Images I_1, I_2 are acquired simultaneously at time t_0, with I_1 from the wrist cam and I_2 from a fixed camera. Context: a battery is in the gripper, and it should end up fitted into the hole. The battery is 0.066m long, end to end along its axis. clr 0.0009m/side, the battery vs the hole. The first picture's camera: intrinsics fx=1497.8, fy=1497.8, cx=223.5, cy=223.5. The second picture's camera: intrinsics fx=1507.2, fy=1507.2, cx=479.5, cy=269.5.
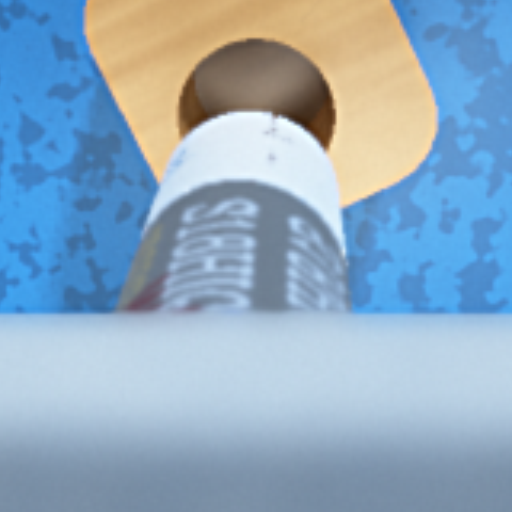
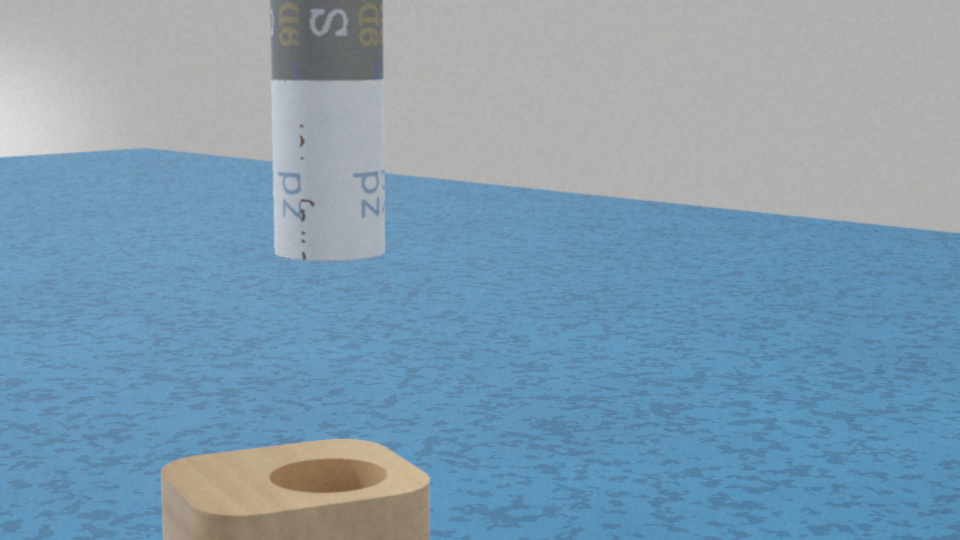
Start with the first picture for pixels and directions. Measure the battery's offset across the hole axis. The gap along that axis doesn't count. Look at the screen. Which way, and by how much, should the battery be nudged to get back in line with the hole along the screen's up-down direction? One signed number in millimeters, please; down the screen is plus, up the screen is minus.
-0.8 mm
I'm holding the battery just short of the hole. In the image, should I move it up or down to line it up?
up
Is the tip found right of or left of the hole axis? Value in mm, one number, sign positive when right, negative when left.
0.4
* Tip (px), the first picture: [249, 198]
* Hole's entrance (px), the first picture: [256, 117]
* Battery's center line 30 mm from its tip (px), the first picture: [239, 287]
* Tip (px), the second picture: [330, 254]
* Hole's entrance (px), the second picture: [328, 475]
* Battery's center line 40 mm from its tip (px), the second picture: [326, 11]
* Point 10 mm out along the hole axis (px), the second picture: [327, 418]
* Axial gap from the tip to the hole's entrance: 38.1 mm
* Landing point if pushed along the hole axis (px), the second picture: [333, 474]
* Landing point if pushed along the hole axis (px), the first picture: [259, 123]
